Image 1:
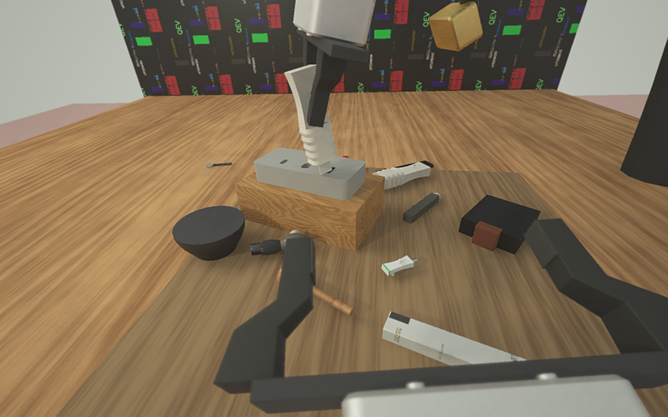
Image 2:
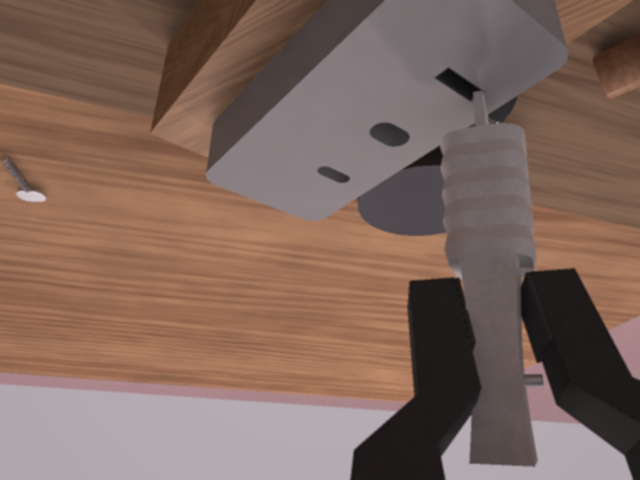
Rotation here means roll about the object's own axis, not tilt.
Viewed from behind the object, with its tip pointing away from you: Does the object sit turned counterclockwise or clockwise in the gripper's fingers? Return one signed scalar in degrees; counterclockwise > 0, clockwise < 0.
19

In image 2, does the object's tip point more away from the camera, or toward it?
Away
